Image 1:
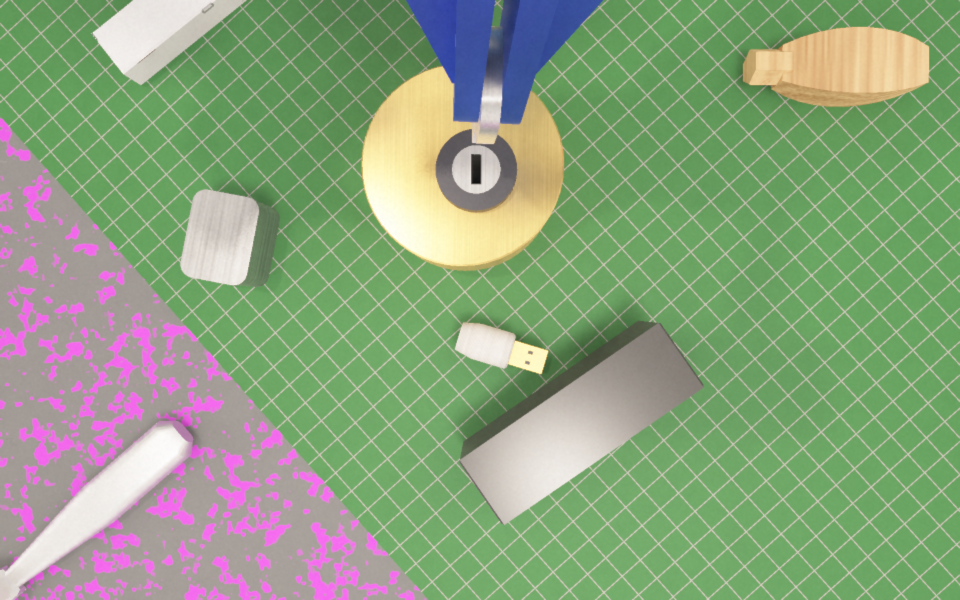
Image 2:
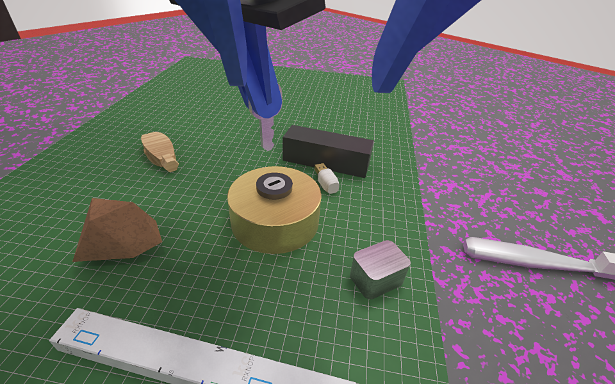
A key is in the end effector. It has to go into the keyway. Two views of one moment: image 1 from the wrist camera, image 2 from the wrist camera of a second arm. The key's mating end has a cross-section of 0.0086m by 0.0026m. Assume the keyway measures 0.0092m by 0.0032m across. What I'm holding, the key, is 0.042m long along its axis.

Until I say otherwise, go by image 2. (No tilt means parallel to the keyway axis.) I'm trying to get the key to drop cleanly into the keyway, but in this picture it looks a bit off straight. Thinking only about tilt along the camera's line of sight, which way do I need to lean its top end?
Toward the camera
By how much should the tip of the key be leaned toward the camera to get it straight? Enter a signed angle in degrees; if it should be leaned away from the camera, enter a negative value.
-5°
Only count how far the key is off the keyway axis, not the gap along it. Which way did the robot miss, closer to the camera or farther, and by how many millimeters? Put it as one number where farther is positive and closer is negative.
-1 mm
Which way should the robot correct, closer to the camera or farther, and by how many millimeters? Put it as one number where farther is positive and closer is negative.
+1 mm
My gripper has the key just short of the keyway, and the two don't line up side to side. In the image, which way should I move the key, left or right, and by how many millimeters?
Right, 3 mm
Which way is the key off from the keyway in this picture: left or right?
left
